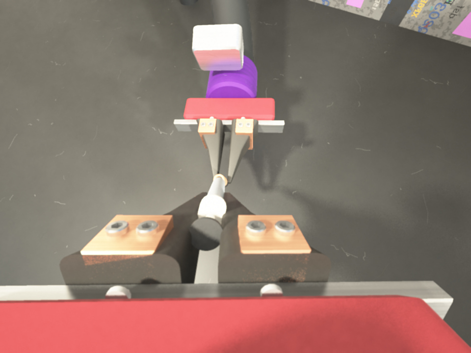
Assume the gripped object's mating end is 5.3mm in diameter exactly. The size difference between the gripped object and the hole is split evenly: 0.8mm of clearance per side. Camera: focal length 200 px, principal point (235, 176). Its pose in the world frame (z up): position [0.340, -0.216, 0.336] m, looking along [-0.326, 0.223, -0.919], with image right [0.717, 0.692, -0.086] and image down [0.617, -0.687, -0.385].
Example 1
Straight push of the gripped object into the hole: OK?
No. Tilt the gripped object's back end 9° to the left and 17° toward the top of the picture, pivoting on its leading end. Move the gripped object 4.1 mm to the left and 2.1 mm toward the top of the picture. Then push it straight in.
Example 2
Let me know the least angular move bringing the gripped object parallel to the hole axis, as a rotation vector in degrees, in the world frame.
[-7, -18, -3]
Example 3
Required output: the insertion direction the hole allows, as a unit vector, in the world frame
[-0.13, 0.21, -0.97]
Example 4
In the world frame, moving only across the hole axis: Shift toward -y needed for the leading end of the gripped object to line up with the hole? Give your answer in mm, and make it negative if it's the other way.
+1.3
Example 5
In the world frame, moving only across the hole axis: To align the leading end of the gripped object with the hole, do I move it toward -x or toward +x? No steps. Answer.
-x
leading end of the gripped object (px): (219, 179)
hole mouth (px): (218, 179)
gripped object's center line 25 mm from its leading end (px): (218, 185)
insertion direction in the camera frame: [0.14, 0.15, 0.98]
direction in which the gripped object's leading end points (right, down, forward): [-0.03, -0.15, 0.99]
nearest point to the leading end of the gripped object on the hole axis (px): (215, 177)
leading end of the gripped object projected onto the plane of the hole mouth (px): (223, 181)
